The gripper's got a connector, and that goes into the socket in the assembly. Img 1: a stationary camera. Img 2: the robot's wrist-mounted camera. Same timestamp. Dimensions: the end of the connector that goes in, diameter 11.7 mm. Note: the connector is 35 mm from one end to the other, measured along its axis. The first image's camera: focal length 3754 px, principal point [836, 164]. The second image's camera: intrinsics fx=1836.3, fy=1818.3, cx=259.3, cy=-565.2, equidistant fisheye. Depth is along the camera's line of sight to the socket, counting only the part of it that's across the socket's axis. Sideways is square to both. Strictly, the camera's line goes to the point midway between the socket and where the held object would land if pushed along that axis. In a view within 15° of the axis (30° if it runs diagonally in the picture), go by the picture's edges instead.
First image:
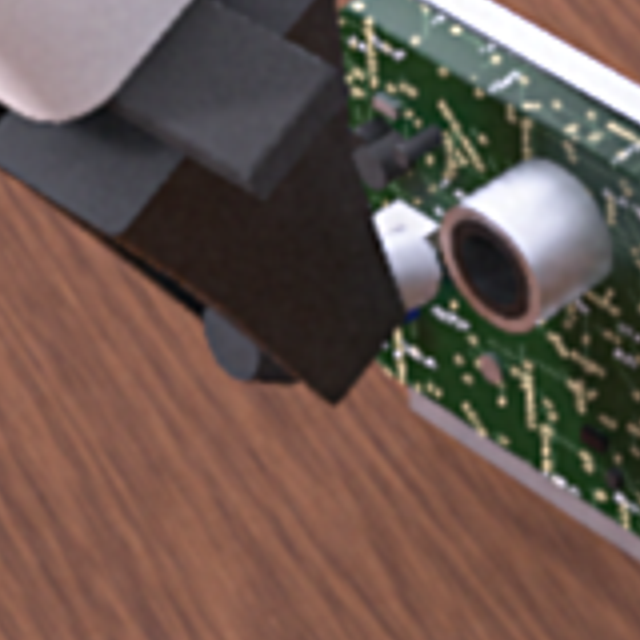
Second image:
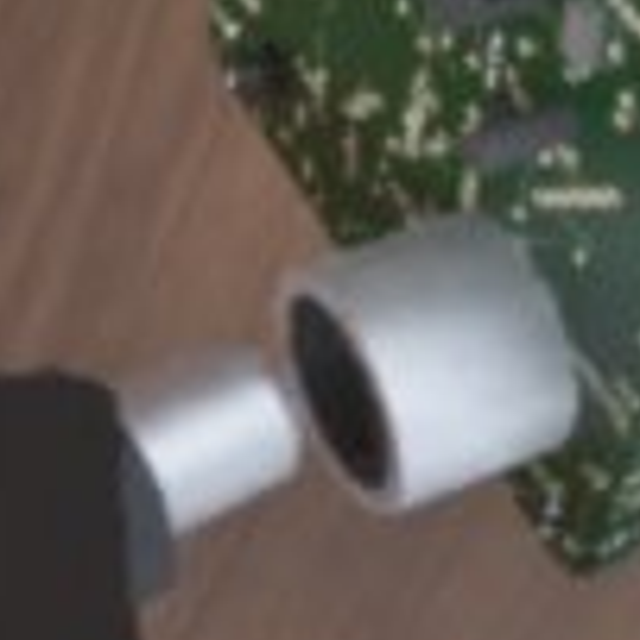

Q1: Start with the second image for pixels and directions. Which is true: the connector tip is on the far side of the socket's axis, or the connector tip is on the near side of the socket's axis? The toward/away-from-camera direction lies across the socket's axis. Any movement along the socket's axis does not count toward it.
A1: Near side

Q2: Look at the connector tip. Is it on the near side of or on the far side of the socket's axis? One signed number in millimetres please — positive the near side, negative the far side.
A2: 7

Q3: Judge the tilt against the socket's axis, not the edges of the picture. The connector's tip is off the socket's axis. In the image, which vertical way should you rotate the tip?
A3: Down

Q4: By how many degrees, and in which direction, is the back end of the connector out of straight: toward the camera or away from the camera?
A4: 7°, toward the camera
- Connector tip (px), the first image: [421, 260]
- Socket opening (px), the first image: [490, 269]
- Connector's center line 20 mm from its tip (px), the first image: [315, 304]
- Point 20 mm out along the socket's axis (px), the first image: [390, 336]
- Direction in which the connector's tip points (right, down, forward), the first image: [0.69, -0.30, 0.66]
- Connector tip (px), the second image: [267, 399]
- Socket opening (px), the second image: [336, 393]
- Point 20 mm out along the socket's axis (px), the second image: [93, 475]
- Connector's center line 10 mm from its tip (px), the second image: [151, 457]
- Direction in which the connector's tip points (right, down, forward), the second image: [0.81, -0.18, 0.55]
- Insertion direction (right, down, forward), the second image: [0.91, -0.15, 0.40]
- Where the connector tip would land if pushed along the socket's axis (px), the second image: [357, 367]
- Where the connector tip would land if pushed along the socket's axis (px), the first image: [457, 236]

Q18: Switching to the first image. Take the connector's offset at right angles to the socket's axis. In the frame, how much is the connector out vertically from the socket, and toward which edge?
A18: 7 mm, toward the top edge

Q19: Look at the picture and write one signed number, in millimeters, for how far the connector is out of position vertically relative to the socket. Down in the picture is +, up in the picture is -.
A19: -7 mm
